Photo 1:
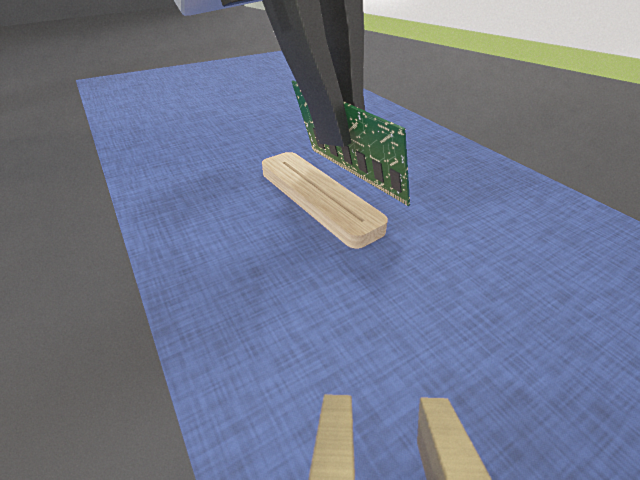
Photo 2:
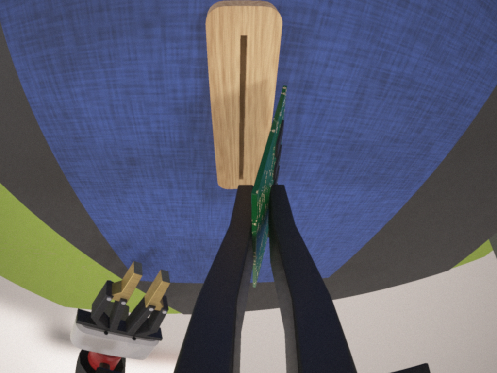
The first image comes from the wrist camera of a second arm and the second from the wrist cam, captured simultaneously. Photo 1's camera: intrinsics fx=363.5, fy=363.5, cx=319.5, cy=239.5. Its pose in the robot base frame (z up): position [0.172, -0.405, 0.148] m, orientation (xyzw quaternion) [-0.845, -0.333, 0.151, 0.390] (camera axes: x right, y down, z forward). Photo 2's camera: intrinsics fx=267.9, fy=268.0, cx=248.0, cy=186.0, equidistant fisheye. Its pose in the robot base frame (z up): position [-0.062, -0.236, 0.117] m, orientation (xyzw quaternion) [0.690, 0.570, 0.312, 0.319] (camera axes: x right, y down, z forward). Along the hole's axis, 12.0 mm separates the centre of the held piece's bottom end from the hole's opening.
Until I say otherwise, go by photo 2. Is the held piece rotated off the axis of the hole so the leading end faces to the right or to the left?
Right
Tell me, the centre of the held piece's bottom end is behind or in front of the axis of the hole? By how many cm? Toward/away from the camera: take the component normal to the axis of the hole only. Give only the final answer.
1.95 cm behind
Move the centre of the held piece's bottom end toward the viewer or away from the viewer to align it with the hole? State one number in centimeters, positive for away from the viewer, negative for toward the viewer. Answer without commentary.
-1.95
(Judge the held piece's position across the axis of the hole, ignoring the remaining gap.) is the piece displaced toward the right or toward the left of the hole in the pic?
toward the right
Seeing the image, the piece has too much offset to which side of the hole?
The right
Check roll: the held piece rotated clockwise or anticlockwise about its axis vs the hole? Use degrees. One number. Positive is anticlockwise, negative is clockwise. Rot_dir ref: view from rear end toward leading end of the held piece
3
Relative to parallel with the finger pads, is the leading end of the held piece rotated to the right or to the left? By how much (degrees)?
13° right
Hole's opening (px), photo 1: [319, 188]
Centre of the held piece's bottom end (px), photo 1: [356, 175]
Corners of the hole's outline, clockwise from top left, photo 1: [283, 163], [286, 162], [364, 219], [360, 221]
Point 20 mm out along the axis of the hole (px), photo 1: [319, 162]
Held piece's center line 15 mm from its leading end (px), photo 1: [352, 157]
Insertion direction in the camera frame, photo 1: [0.00, 0.76, 0.65]
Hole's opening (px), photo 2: [242, 122]
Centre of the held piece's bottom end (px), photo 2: [278, 160]
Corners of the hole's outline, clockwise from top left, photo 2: [240, 38], [247, 38], [243, 178], [239, 178]
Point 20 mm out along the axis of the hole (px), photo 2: [244, 149]
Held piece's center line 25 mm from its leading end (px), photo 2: [269, 198]
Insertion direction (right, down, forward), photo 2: [-0.07, -0.80, 0.60]
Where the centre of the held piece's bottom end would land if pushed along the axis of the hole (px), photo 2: [275, 144]
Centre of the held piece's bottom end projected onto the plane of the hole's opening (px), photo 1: [355, 190]
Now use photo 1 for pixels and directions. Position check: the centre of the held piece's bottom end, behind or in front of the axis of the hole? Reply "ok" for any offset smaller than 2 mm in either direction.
ok
